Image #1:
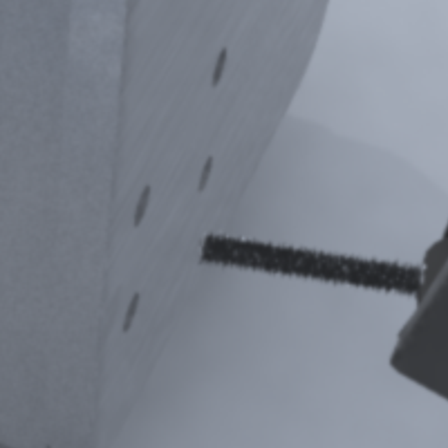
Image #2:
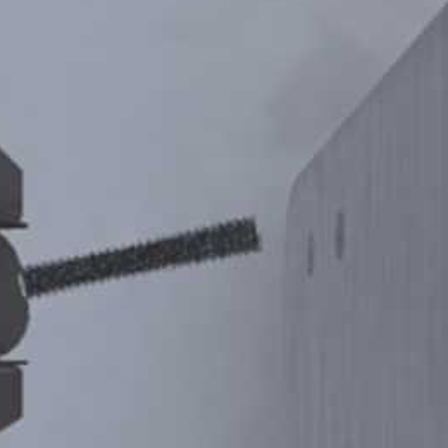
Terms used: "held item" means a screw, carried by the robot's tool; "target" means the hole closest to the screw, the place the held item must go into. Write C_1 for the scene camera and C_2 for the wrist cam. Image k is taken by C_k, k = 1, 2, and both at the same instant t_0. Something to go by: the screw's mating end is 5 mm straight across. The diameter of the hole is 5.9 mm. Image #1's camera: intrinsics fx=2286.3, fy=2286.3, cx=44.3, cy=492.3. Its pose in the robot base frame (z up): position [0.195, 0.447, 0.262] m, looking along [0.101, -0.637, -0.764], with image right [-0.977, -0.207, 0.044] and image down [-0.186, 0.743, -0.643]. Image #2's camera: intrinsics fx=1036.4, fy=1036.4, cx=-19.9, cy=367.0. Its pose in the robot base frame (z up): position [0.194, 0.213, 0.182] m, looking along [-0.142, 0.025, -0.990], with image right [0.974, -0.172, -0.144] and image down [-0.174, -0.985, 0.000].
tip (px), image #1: (200, 246)
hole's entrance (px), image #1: (141, 206)
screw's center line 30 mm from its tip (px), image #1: (427, 283)
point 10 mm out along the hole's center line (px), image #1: (213, 228)
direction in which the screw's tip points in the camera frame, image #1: [-0.98, -0.17, 0.09]
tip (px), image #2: (258, 233)
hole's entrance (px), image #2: (339, 235)
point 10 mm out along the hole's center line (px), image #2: (251, 237)
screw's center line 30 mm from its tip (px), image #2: (16, 284)
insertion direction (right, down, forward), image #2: [0.99, 0.00, -0.14]
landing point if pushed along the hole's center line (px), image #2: (334, 231)
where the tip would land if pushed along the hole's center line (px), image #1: (137, 227)

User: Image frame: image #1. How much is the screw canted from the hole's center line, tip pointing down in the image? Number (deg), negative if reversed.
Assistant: 8

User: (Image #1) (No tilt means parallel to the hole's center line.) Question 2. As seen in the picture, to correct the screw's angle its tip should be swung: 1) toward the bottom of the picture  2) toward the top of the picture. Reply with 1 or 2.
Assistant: 2

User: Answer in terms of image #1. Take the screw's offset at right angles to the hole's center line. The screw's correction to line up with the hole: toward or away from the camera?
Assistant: Toward

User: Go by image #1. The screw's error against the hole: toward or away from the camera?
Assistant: Away

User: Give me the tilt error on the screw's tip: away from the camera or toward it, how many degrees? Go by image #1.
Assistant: Toward the camera, 8°

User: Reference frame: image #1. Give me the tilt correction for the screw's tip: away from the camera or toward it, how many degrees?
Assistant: Away from the camera, 8°

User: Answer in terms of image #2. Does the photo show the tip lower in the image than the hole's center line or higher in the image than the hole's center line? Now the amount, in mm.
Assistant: 0 mm

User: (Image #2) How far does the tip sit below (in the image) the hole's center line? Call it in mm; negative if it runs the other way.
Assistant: 0

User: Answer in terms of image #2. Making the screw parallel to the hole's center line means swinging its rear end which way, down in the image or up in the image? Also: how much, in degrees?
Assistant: up, 11°

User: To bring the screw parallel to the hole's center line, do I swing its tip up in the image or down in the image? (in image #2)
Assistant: down
